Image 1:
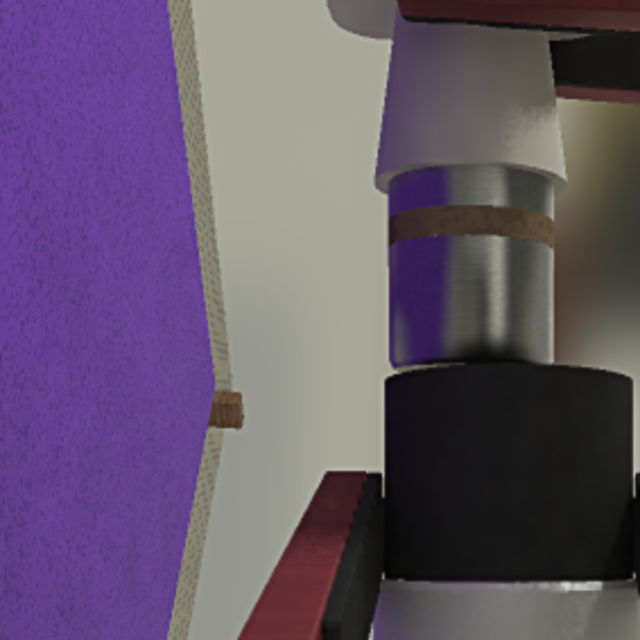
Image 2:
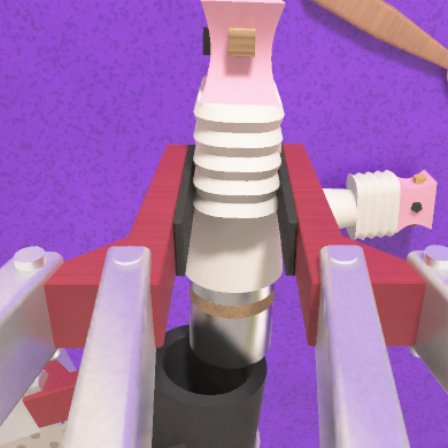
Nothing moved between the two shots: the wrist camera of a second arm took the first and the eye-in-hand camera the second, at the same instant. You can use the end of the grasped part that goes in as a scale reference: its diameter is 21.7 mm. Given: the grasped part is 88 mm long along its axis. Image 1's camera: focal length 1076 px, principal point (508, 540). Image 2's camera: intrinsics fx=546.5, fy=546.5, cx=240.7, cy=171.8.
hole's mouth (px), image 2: (207, 360)
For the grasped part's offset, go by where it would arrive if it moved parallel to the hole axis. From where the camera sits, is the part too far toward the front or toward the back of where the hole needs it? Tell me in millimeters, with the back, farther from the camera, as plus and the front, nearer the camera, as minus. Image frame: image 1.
+5.8 mm
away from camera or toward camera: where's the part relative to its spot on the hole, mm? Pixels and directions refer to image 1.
away from camera, 5.8 mm
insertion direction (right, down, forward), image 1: [0.00, 1.00, 0.00]
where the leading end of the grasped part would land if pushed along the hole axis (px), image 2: (229, 350)
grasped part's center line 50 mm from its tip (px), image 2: (236, 168)
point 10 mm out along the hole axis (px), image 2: (211, 329)
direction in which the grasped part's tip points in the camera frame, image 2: [-0.04, 0.93, 0.36]
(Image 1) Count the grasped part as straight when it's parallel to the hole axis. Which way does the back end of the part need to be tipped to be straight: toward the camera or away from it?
The back end needs to be tipped away from the camera.
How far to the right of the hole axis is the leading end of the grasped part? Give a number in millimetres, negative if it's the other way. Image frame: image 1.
-4.9
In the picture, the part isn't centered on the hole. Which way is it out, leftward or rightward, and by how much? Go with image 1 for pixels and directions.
Leftward, 4.9 mm
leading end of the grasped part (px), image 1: (471, 370)
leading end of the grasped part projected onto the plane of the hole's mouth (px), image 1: (471, 389)
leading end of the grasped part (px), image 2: (230, 342)
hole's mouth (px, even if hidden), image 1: (508, 383)
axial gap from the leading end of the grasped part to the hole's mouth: 2.6 mm
